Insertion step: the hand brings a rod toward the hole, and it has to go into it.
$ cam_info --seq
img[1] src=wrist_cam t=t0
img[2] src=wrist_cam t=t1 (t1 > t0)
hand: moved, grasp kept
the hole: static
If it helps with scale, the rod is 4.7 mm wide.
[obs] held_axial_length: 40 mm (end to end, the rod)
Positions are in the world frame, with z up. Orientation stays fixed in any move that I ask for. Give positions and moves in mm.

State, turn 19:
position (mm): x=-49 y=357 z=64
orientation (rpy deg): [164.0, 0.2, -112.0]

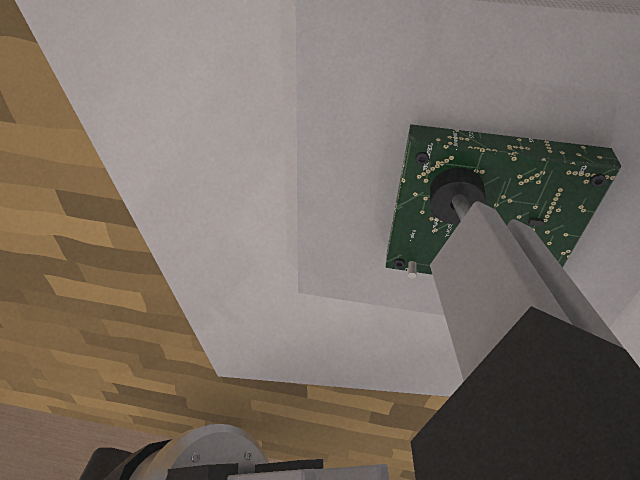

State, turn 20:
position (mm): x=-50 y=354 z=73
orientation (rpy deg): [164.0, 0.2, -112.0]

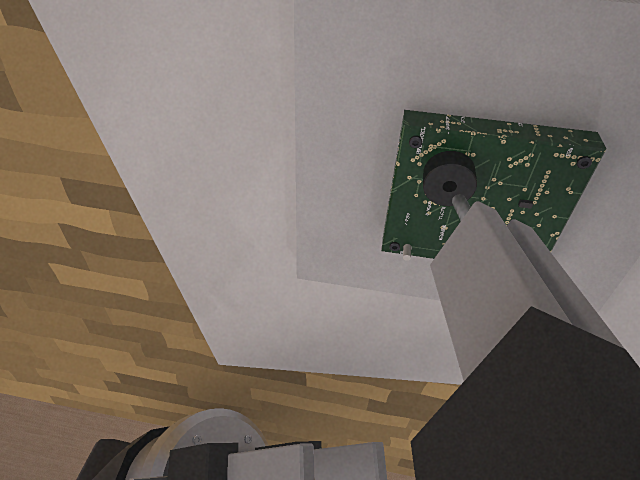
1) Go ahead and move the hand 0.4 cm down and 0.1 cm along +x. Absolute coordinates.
x=-49 y=354 z=69
